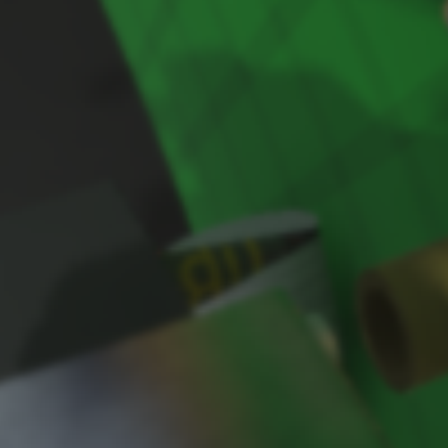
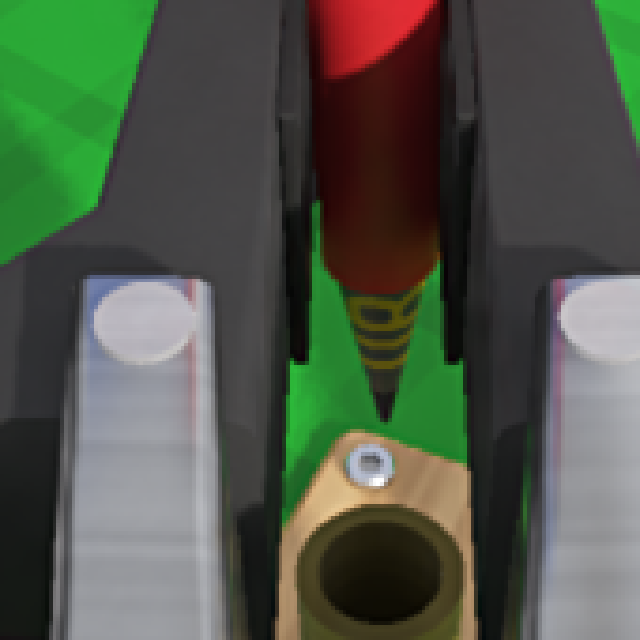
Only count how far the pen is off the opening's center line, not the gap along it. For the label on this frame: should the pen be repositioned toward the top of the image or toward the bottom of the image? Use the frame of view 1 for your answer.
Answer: Bottom
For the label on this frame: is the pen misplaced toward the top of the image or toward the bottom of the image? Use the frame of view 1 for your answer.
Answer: Top
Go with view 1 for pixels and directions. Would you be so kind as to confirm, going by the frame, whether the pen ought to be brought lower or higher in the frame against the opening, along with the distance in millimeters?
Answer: Lower, 11.6 mm
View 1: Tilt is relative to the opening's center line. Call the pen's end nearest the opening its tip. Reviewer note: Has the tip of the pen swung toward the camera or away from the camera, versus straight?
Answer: The tip has swung 2° toward the camera.
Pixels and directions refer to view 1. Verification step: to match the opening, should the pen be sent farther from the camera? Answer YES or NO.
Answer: NO
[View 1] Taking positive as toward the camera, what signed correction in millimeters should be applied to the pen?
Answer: +8.3 mm
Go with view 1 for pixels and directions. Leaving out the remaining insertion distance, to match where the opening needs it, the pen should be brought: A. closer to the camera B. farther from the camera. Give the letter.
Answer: A
